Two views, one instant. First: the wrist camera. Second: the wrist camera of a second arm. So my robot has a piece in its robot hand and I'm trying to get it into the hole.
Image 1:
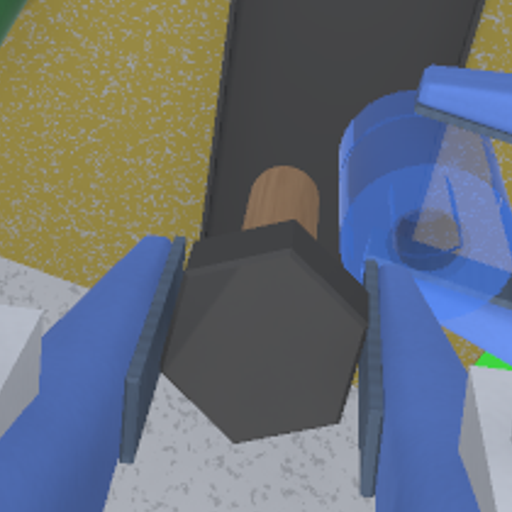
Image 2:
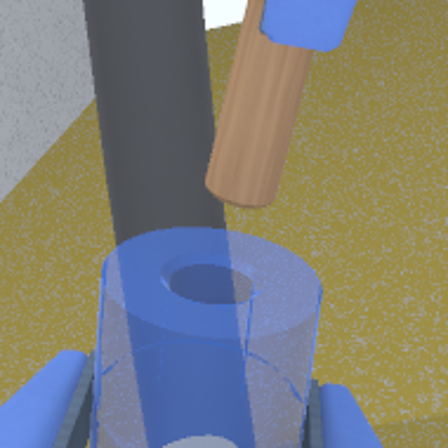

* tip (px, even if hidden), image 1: [285, 196]
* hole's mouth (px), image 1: [428, 244]
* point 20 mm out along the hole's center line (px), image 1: [443, 342]
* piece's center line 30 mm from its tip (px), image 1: [268, 309]
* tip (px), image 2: [238, 196]
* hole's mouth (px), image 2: [212, 277]
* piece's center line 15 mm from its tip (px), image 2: [267, 80]
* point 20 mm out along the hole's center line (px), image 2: [230, 97]
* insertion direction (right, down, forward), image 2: [-0.09, 0.95, 0.29]
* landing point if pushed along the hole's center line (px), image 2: [238, 200]
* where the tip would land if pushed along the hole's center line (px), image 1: [285, 194]
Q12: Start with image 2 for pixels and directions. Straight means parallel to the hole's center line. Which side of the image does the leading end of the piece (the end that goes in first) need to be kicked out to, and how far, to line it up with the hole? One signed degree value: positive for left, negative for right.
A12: -7°
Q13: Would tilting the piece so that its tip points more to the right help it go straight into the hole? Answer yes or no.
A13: yes
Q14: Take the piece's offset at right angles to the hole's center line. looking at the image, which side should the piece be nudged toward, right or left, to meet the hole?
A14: left
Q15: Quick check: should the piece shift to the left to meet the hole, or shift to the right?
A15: It should shift to the left.
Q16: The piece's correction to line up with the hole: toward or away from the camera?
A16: Toward
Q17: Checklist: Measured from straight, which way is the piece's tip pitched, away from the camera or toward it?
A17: The tip is pitched 3° toward the camera.
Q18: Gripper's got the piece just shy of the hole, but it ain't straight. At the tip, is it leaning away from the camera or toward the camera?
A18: Toward
